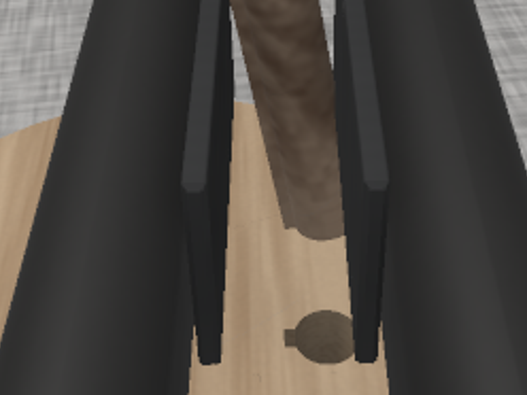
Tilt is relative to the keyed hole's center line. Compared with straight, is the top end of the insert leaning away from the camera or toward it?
Away
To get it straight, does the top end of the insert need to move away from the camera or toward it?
Toward
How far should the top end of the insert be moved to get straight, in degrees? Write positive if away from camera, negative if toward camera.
-3°
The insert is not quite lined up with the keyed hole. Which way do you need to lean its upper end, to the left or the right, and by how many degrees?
To the right, 10°
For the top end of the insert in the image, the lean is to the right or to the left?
left
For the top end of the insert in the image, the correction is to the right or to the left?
right
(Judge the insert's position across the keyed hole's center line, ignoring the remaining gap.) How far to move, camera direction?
3.1 mm toward the camera.
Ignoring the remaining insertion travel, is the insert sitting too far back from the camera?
Yes.
